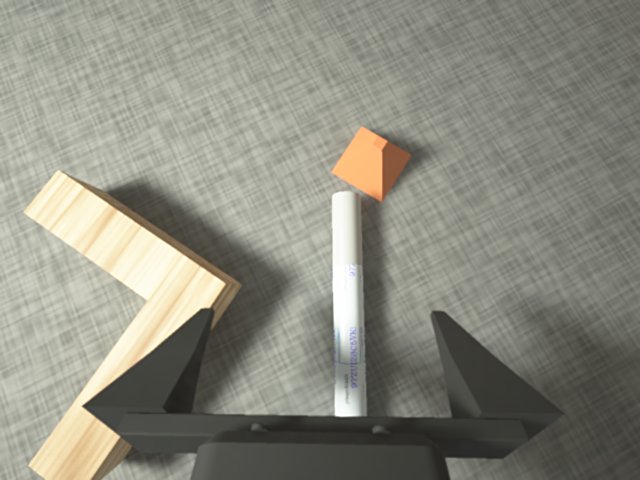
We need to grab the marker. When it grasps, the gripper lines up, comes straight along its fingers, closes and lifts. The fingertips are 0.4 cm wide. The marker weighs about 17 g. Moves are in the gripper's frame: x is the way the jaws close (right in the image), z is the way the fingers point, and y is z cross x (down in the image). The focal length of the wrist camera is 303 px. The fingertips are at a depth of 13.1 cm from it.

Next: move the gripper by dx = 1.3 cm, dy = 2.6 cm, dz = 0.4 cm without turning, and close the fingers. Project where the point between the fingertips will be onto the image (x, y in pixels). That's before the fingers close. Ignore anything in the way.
[347, 336]

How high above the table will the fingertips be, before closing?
1.9 cm

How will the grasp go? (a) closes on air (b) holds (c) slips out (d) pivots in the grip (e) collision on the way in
a
